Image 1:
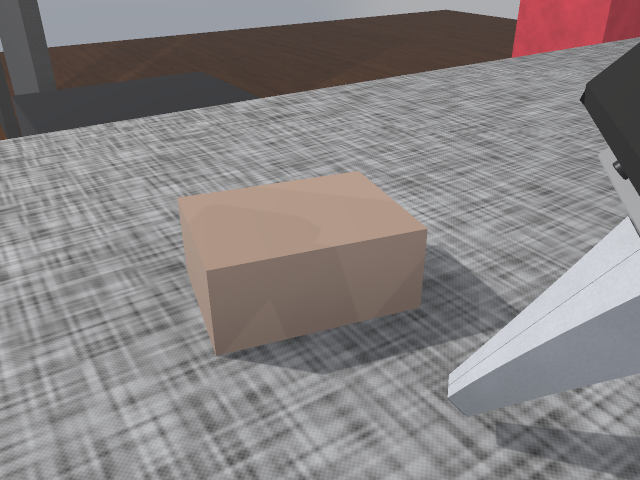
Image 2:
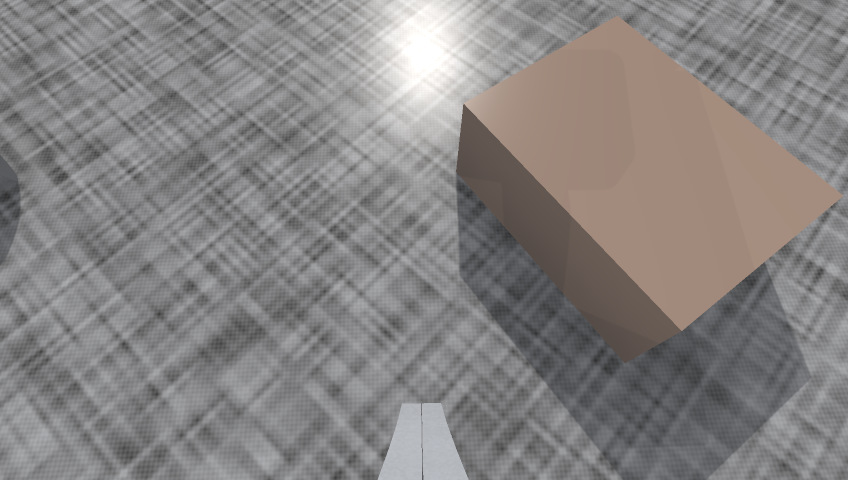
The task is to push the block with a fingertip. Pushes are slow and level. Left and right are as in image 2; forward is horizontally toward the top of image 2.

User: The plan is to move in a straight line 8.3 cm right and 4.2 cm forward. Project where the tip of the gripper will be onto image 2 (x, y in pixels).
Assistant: [723, 254]

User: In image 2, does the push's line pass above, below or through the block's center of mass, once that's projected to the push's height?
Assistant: Below it

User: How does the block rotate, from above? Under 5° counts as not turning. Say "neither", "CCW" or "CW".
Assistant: CCW
